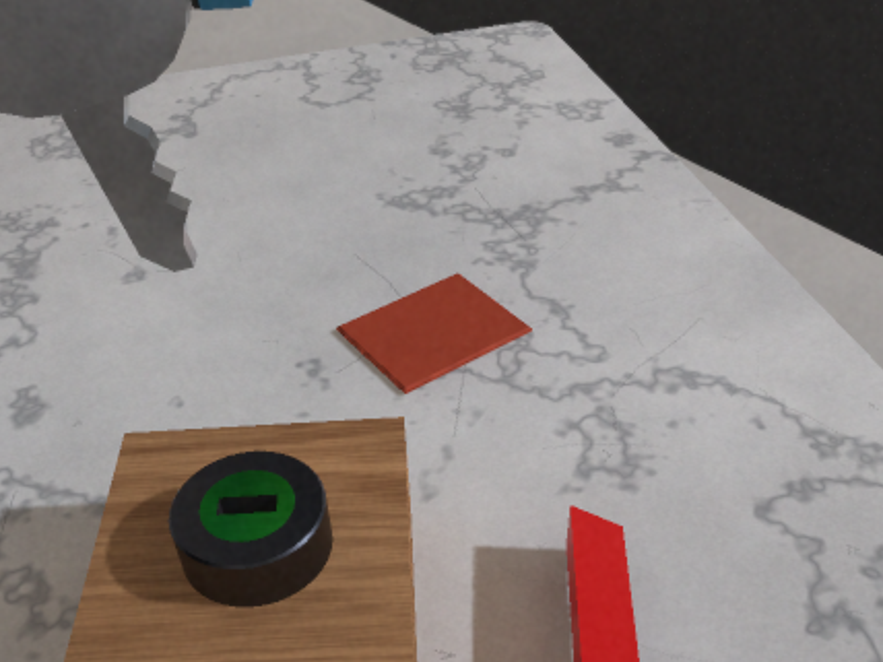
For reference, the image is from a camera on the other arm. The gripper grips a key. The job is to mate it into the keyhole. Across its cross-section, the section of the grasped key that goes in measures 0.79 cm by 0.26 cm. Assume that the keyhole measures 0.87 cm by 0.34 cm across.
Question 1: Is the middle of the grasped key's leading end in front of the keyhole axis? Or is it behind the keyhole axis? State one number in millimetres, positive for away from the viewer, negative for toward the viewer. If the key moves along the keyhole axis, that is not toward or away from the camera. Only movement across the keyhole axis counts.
-1.1
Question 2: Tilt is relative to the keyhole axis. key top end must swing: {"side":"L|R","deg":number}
{"side":"R","deg":12}
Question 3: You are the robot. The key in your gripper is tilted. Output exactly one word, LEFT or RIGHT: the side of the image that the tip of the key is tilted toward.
RIGHT
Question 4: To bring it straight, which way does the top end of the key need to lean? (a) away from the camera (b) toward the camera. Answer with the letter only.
b
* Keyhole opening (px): (247, 504)
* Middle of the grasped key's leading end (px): (186, 263)
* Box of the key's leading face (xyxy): [174, 254, 197, 272]
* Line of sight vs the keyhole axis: 43°
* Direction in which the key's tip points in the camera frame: [0.26, 0.70, 0.66]
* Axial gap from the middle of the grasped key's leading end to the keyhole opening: 42.8 mm
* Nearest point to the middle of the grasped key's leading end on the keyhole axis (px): (184, 258)
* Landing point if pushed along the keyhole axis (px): (248, 510)
